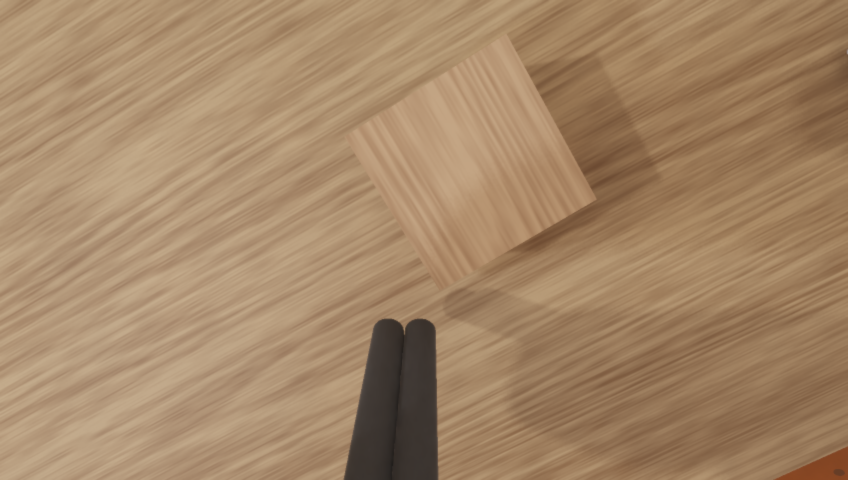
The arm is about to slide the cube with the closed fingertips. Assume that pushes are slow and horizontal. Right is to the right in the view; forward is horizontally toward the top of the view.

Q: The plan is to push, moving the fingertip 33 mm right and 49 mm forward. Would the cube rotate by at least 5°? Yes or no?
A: Yes

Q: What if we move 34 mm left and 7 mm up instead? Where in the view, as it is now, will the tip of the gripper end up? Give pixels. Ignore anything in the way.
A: (312, 337)
